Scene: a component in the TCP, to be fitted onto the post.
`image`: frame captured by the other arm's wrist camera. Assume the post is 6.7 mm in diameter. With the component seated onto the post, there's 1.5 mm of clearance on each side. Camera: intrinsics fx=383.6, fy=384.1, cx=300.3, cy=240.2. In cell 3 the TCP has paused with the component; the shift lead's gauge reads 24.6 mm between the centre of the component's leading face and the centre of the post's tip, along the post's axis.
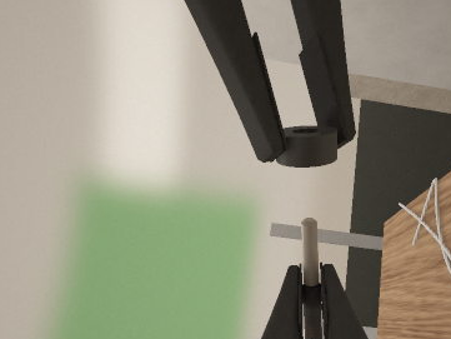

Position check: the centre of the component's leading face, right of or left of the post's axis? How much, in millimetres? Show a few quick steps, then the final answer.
Leading end at [306, 159], post at [309, 219]
Gap along the axis ≈ 24.6 mm
Pushed straight on, it lands at [309, 219]
Its miss has a component of 0.0 px right
Scale that way ≈ 2.46 px/mm
Offset = 0.0 / 2.46 = 0.0 mm
Answer: 0.0 mm
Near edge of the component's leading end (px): [307, 167]
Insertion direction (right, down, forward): [0.04, 0.90, 0.44]
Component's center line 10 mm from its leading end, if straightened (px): [305, 132]
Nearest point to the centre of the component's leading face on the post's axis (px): [306, 159]
